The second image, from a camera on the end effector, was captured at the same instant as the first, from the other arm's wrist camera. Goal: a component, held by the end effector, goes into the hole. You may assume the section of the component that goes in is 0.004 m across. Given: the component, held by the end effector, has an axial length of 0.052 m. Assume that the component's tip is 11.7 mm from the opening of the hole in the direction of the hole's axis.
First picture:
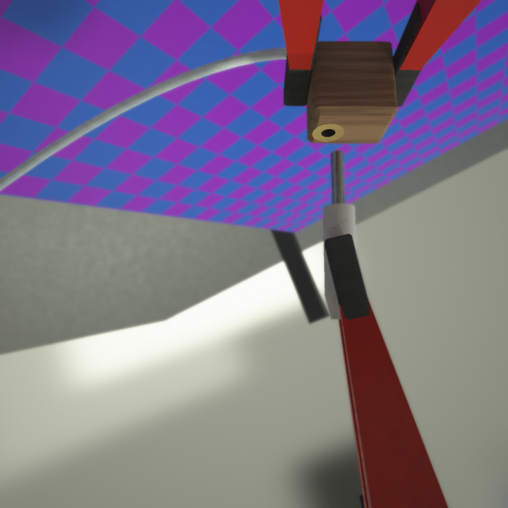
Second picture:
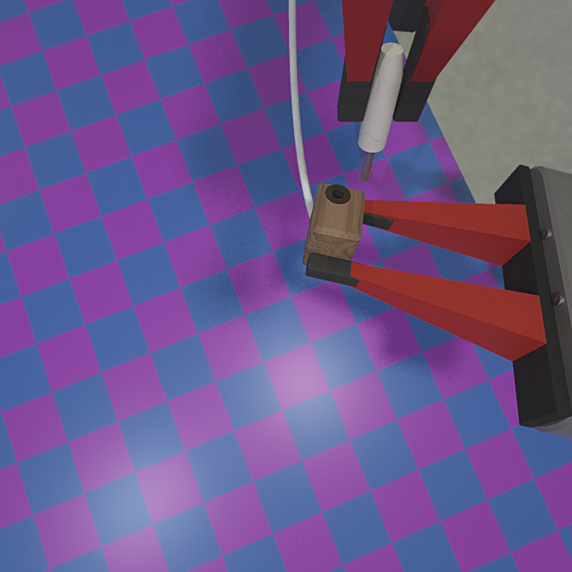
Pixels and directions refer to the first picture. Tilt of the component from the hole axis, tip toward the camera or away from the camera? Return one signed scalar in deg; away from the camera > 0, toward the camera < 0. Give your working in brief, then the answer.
If it were straight, the component would be seen about 61° from end-on
It's seen about 67° from end-on
Its back end leans 67 - 61 = 6° away from the camera, so its tip points toward the camera
Final answer: -6
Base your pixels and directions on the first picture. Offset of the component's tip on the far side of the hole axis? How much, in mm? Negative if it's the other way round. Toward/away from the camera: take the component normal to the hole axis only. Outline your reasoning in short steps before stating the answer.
The first picture: tip at (336, 152), hole at (328, 133)
The second picture: tip at (363, 179), hole at (337, 194)
Let g be the gap along the axis, d the offset away from the first picture's camera, and s the offset to the right in the first picture
s ≈ 2.5 mm
In the first picture it looks 5.9 mm out along the axis: 0.85 g + 0.53 d - 0.01 s = 5.9
In the second picture it looks 7.8 mm across the axis (right is positive): -0.94 d + 0.33 s = 7.8
Solving: g = 11.6 mm, d = -7.4 mm
Final answer: -7.4
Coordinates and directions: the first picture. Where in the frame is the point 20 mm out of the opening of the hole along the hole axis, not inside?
(330, 187)
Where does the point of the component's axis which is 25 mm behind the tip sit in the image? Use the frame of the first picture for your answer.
(339, 230)
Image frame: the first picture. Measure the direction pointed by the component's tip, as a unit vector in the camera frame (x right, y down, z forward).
[0.00, -0.99, 0.15]
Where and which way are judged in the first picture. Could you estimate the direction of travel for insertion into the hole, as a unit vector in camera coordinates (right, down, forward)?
[0.02, -0.97, 0.26]
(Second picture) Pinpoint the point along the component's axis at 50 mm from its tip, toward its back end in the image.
(391, 54)
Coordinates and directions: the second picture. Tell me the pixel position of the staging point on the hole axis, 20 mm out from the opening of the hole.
(349, 157)
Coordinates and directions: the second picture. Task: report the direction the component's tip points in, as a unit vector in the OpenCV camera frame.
[0.00, 0.50, 0.87]
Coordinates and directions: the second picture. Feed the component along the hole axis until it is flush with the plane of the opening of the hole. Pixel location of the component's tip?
(356, 199)
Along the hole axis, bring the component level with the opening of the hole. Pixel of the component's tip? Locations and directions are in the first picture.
(335, 119)
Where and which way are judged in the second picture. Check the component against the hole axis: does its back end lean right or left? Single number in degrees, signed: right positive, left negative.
-6
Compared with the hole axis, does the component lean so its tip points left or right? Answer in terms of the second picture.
right
